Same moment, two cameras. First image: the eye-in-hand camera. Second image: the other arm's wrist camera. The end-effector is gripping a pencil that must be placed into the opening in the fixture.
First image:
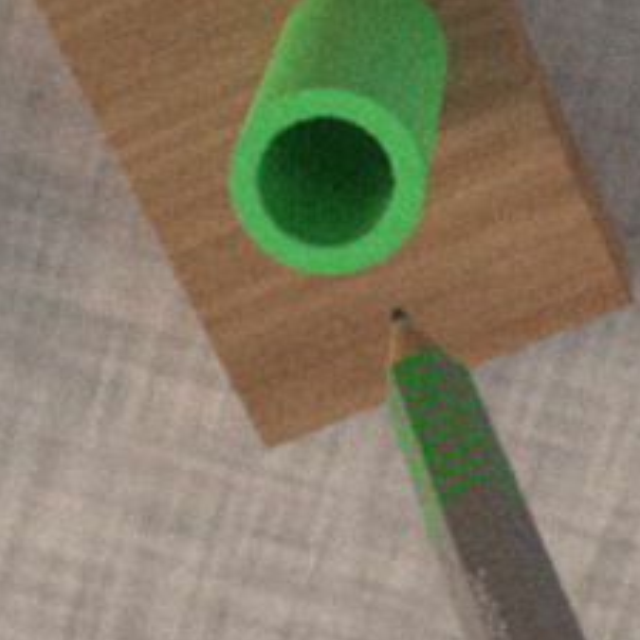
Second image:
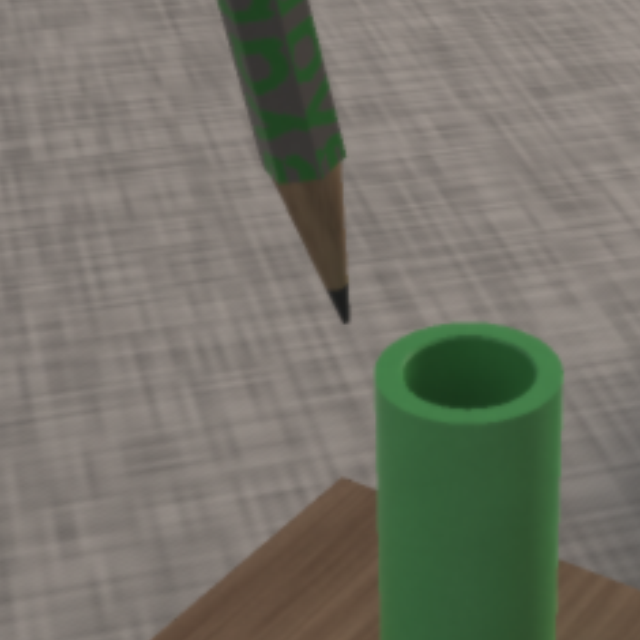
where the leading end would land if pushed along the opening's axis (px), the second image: x=346, y=336
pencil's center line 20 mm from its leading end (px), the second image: x=300, y=147
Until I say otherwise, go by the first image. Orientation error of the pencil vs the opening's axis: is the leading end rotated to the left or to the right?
left
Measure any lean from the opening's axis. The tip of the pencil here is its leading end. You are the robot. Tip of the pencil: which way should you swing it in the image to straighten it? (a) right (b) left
a
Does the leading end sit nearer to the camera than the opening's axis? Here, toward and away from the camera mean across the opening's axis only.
no
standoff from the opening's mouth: 1.7 mm
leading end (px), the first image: x=396, y=310
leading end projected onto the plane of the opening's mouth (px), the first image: x=398, y=304
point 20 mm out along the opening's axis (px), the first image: x=305, y=255
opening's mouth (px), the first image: x=326, y=182
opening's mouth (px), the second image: x=468, y=370
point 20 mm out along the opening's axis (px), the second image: x=469, y=181
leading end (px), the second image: x=346, y=321
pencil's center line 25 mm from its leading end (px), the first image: x=438, y=417
